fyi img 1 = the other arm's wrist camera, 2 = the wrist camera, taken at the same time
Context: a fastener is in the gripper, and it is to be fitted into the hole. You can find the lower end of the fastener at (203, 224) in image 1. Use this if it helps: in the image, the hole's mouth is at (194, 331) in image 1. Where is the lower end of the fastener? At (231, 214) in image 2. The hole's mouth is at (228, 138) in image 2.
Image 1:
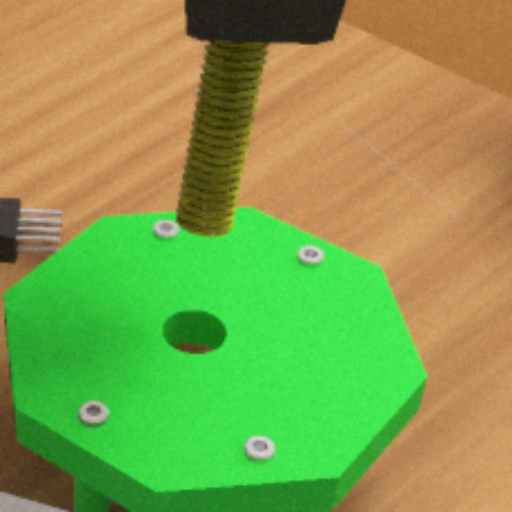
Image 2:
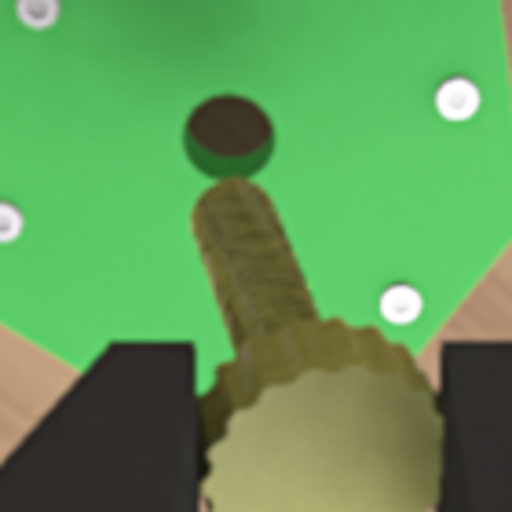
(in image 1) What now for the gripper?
Tilt the fastener's rear end 5.4° to the left and 12.5° nearer to the camera, pivoting on its tip. Shift the fastener 1 mm nearer to the camera. Then guide it straight in.
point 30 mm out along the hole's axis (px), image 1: (208, 160)
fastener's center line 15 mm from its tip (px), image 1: (222, 121)
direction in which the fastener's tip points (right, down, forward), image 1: [-0.12, 0.85, 0.51]
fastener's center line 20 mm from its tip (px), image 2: (276, 331)
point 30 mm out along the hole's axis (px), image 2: (217, 265)
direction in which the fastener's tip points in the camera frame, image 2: [-0.21, -0.56, 0.80]
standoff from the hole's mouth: 19 mm
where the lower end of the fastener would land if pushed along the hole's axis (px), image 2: (237, 139)
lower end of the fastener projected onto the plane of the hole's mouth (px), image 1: (195, 327)
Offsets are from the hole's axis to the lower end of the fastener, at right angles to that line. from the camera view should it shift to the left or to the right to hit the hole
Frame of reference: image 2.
to the left
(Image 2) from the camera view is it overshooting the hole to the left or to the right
to the right
